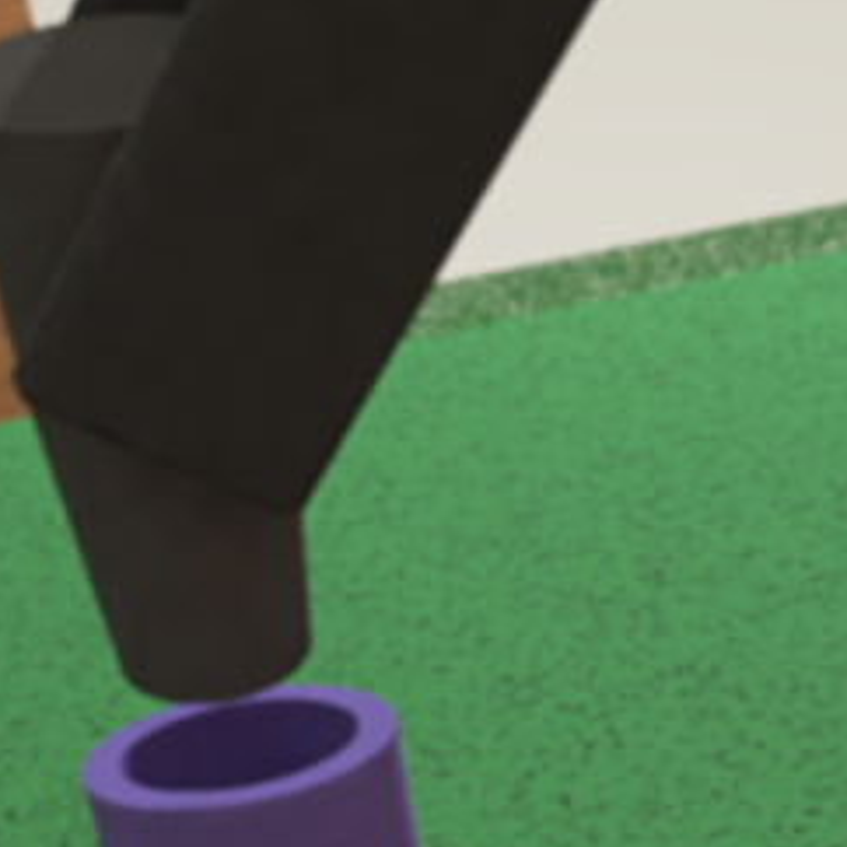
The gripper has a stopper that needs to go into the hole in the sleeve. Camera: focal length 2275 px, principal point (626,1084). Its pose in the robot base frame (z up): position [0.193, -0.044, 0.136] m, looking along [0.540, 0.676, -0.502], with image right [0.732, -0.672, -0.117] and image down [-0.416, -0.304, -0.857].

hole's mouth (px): (239,743)
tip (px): (216,649)
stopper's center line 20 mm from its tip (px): (166,413)
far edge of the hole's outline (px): (230,704)
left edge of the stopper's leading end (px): (119,666)
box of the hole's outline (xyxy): [118, 698, 358, 793]
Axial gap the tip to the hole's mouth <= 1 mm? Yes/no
no
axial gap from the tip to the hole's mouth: 8 mm
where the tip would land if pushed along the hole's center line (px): (236,744)
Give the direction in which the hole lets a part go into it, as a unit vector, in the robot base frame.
[0.00, 0.00, -1.00]
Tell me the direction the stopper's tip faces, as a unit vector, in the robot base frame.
[0.12, 0.22, -0.97]
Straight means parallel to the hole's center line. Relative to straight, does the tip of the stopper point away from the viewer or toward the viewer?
away
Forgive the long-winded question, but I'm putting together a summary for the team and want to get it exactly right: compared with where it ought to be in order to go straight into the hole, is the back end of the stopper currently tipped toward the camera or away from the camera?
Toward
